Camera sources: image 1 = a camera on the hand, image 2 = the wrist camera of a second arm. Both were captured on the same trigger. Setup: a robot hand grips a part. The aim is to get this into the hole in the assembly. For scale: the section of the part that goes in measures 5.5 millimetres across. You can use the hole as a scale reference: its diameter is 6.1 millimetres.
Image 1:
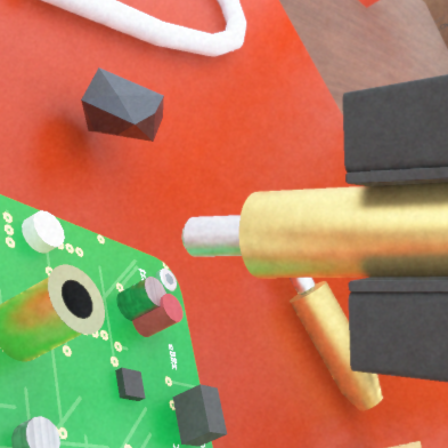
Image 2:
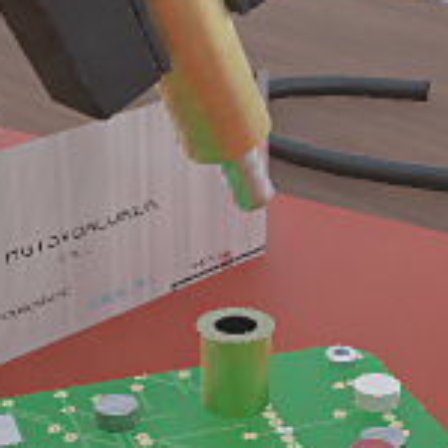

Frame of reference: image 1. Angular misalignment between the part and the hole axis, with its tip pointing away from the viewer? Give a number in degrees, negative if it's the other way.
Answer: 7
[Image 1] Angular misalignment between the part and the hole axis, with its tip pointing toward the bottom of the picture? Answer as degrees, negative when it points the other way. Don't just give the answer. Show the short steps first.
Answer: Tip at (189, 237)
30 mm back along its center line: (394, 231)
If it were straight, that would be at (374, 136)
The difference has a component of 91.5 px toward the bottom of the picture
At about 7.9 px/mm, that's 91.5 / 7.9 = 11.6 mm
Its rear end leans asin(11.6 / 30) = 23° that way, so its tip points toward the top of the picture
=> -23
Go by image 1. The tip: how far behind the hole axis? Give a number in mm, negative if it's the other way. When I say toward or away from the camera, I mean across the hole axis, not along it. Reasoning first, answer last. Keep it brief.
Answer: Image 1: tip at (189, 237), hole at (77, 299)
Image 2: tip at (255, 202), hole at (235, 325)
Let g be the gap along the axis, d the offset away from image 1's camera, and s the offset downward in image 1
s ≈ -0.2 mm
In image 1 it looks 17.1 mm out along the axis: 0.8 g + 0.6 d = 17.1
In image 2 it looks 16.1 mm out along the axis: 0.9 g - 0.27 d - 0.35 s = 16.1
Solving: g = 18.8 mm, d = 3.4 mm
=> 3.4
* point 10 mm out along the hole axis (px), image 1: (130, 270)
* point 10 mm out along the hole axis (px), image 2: (235, 258)
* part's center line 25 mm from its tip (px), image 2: (189, 45)
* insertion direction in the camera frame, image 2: [-0.01, 0.91, 0.41]
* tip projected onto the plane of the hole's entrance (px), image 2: (255, 331)
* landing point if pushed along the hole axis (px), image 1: (88, 291)
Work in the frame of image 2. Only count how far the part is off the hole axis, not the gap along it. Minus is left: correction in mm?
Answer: -2.7 mm
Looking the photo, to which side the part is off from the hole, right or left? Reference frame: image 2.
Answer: Right
